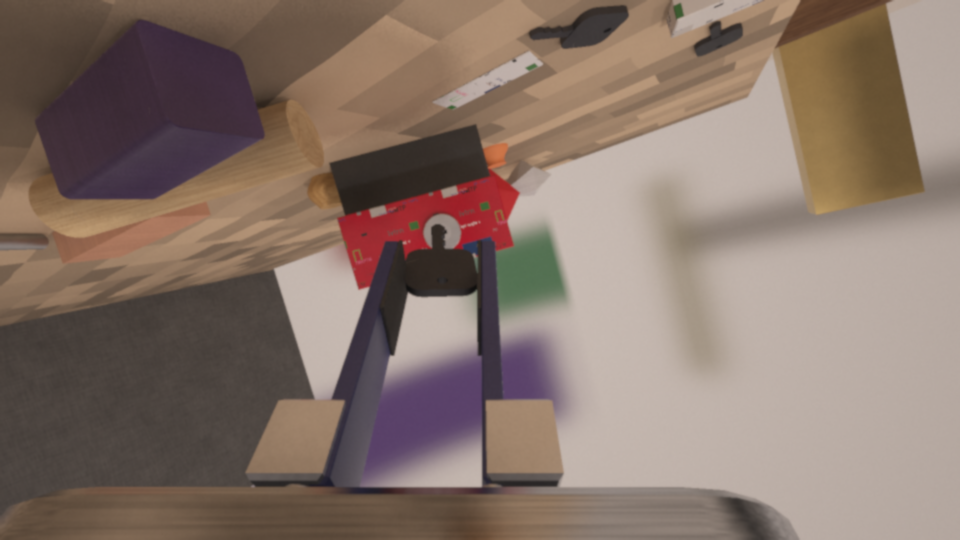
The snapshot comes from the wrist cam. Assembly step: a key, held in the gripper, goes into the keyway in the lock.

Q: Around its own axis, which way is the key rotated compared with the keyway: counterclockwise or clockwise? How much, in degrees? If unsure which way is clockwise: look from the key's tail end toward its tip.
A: 17° clockwise
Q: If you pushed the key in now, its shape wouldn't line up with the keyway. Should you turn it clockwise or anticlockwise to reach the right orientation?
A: Turn it anticlockwise.
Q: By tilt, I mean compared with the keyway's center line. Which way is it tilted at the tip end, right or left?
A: left
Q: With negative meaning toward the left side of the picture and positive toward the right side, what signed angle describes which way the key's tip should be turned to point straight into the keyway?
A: +4°
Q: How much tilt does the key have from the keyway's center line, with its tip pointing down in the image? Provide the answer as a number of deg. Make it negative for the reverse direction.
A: -33
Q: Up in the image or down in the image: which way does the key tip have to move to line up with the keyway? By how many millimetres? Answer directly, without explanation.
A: 0.9 mm up
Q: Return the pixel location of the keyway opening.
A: (442, 232)
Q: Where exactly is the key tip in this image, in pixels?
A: (437, 226)
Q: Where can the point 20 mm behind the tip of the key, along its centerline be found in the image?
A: (439, 249)
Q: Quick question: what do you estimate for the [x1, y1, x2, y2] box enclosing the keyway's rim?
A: [437, 229, 447, 235]
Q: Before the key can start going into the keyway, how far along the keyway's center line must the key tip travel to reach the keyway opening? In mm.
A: Can't tell exactly from nearly end-on: roughly 79 to 107 mm. A side view would settle it.
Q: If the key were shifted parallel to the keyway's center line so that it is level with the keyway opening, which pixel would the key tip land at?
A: (443, 233)
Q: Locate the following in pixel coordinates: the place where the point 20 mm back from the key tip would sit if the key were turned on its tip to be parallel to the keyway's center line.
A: (435, 223)
